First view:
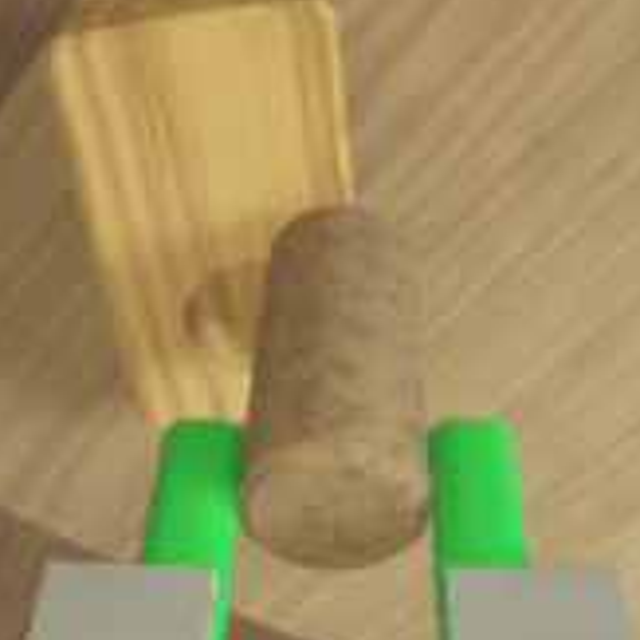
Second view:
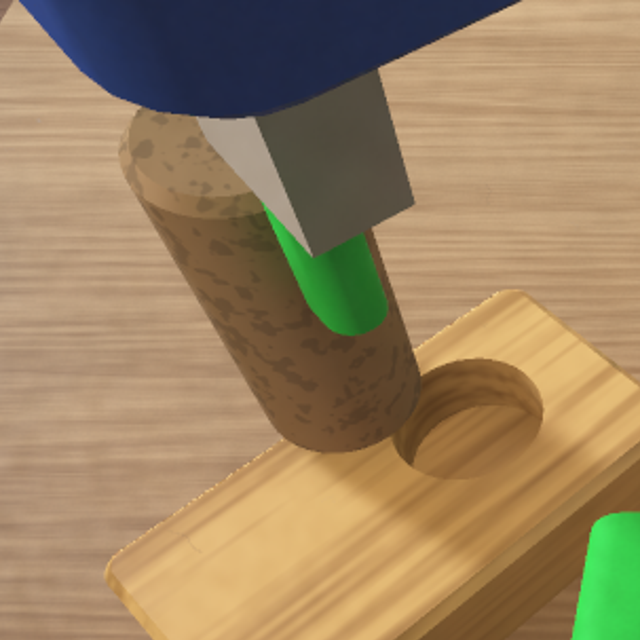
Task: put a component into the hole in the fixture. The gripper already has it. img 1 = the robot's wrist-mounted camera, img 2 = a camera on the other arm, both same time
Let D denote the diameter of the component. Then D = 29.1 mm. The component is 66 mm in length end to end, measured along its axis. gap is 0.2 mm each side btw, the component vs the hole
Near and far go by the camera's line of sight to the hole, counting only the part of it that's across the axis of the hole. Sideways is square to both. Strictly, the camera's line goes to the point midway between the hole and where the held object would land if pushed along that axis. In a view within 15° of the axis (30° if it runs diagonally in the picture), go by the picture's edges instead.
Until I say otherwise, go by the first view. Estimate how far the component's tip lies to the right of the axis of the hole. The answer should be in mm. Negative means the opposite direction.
18.9

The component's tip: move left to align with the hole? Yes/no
Yes

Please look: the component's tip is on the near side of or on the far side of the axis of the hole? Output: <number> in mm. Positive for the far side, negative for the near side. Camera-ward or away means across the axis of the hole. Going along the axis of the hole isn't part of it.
-14.3

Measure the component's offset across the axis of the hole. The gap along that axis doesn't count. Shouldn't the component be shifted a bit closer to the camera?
No

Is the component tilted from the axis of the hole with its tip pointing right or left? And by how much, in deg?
6 deg right

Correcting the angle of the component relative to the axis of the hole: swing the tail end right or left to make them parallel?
Right
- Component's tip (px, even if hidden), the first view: [341, 261]
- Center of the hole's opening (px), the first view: [254, 319]
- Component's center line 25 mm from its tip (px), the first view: [338, 340]
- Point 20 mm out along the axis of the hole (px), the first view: [256, 381]
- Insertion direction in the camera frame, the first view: [-0.11, -0.68, 0.73]
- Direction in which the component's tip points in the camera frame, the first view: [0.00, -0.69, 0.72]
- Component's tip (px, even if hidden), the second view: [346, 394]
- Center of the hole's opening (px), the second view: [467, 416]
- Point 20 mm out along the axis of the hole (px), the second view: [441, 349]
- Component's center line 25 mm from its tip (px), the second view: [309, 314]
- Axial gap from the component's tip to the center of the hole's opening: 2.5 mm
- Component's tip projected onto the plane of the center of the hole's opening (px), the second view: [350, 402]
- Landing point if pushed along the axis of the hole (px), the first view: [340, 254]

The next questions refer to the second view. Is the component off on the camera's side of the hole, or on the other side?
the other side

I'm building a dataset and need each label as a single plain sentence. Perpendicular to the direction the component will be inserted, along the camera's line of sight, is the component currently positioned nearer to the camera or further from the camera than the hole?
It is positioned further from the camera.
